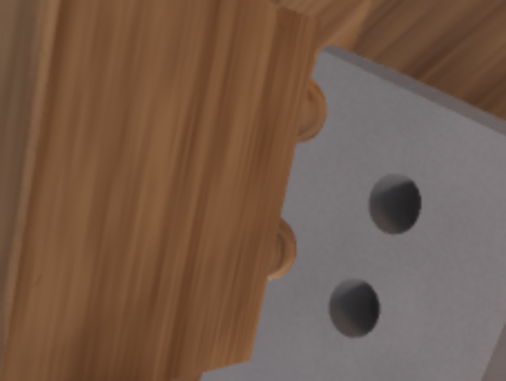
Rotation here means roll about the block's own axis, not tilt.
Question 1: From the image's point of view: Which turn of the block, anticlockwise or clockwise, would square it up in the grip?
anticlockwise

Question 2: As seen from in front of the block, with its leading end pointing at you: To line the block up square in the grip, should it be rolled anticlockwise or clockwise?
clockwise

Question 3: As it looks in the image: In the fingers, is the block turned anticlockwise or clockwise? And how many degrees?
clockwise, 16 deg

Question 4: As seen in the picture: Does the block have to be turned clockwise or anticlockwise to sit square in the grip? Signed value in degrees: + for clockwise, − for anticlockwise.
-16
